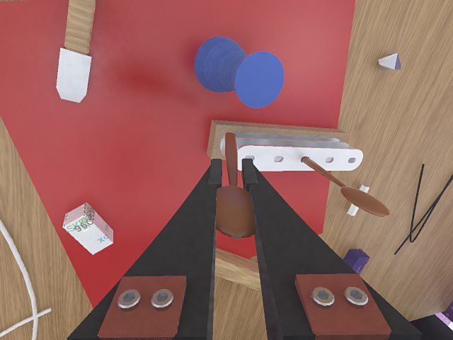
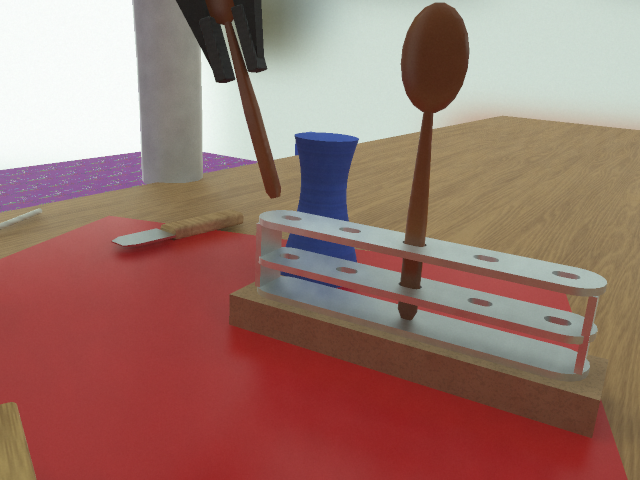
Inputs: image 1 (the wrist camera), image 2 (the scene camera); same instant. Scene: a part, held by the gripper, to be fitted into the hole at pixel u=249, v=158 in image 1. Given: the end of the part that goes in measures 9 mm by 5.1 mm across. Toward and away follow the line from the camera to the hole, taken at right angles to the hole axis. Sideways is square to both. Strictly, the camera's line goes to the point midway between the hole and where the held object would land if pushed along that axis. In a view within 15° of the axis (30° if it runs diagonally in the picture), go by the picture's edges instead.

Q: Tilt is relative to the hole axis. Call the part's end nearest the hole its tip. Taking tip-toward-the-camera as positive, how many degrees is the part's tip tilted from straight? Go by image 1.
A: -16 degrees
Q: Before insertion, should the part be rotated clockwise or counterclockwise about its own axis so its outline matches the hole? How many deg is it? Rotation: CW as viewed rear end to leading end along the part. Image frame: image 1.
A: Unclear from this view: somewhere between 6 degrees clockwise and 22 degrees counterclockwise. I'd look again from closer, or from another side.
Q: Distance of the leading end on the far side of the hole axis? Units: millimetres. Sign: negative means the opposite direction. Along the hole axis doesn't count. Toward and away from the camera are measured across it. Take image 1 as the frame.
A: -32.9
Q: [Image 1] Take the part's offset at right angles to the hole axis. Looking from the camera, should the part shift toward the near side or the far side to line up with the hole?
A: Far side
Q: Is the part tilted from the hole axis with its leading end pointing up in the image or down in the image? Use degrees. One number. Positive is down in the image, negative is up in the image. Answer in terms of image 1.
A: -13
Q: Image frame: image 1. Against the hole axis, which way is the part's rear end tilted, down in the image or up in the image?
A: down
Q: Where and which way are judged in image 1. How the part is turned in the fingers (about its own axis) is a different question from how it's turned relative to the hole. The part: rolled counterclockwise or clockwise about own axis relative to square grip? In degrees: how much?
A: Can't tell exactly from this view: somewhere between 28 degrees clockwise and 0 degrees. I'd look again from closer, or from another side.
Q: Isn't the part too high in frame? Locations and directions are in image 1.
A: Yes
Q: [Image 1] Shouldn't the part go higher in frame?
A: No
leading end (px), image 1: (230, 134)
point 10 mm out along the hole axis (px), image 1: (254, 163)
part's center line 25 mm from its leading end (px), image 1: (230, 144)
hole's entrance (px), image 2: (291, 218)
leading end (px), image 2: (275, 197)
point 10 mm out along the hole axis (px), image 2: (292, 197)
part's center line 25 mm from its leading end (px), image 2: (262, 150)
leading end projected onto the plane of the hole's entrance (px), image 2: (275, 201)
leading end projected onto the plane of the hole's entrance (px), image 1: (229, 133)
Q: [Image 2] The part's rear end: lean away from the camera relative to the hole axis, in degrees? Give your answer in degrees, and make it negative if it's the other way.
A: 10
